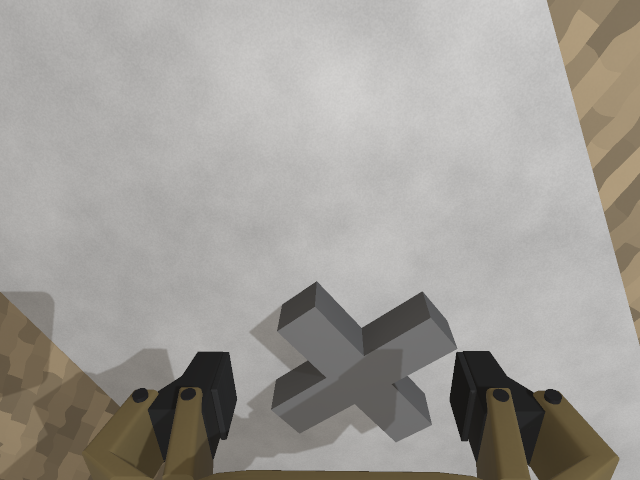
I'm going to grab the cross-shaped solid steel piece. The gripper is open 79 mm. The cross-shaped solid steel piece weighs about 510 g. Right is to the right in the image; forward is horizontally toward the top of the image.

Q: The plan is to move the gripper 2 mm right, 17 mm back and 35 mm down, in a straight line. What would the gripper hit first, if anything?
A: The cross-shaped solid steel piece

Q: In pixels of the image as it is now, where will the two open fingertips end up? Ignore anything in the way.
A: [258, 347] and [433, 346]

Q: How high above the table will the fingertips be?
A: 14 mm
